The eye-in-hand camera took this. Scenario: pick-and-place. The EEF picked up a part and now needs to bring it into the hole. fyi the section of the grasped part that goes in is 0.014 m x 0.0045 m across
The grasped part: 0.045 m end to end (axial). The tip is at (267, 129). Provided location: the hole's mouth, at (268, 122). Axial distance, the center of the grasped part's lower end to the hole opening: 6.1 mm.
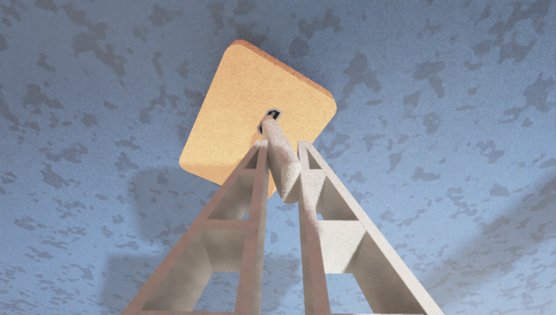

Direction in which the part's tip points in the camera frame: [-0.20, -0.47, 0.86]
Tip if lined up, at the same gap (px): (267, 128)
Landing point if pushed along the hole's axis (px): (267, 123)
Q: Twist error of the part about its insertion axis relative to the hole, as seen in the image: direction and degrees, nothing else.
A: counterclockwise 30°
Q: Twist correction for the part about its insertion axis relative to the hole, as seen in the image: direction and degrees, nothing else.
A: clockwise 30°
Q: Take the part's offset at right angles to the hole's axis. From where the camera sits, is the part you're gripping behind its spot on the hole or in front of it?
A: Behind
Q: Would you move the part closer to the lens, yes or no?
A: Yes
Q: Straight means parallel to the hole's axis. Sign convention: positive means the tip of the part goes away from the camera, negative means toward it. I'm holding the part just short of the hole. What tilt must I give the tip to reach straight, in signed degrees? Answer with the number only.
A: -8
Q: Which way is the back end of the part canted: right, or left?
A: It's canted right.
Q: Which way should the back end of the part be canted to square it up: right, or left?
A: It should be canted left.
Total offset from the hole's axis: 1 mm
